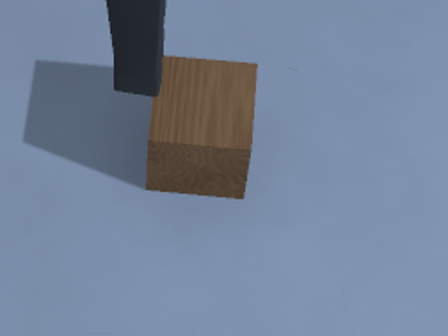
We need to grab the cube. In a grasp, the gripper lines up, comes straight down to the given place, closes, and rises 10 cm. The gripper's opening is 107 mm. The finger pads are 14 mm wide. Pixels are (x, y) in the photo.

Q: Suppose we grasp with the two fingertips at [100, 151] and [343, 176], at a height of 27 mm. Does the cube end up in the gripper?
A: Yes.
